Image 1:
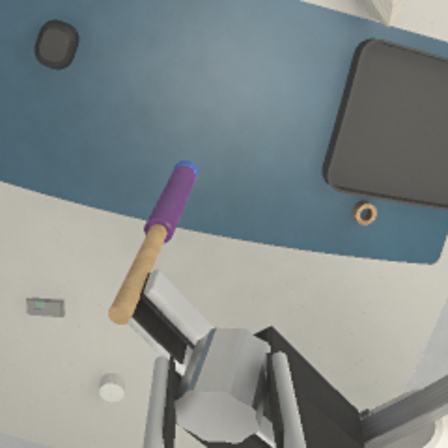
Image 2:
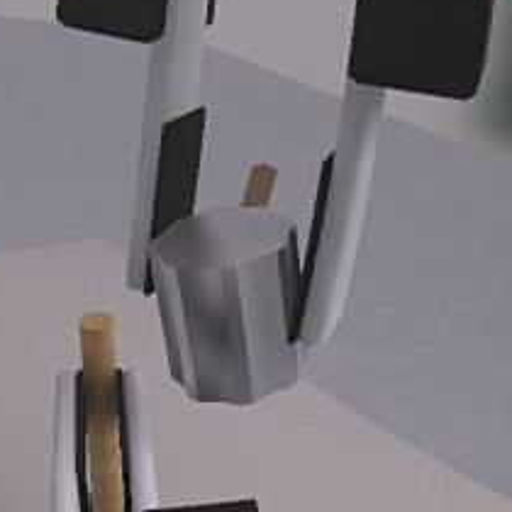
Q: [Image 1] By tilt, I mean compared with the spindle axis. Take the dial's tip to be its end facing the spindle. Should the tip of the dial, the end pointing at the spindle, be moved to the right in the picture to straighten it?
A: No

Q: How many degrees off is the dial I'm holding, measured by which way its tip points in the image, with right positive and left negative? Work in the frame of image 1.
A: 5°

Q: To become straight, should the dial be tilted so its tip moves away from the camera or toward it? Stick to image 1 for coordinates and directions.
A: It should be tilted so its tip moves away from the camera.

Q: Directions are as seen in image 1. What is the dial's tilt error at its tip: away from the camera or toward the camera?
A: The tip is off by 5° toward the camera.

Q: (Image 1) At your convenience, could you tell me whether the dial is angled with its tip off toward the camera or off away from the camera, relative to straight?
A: Toward

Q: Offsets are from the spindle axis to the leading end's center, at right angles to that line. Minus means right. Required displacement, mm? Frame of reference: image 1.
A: 27 mm

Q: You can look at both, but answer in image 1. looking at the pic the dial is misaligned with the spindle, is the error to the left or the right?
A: to the right

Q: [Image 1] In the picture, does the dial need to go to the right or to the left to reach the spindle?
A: It needs to go to the left.
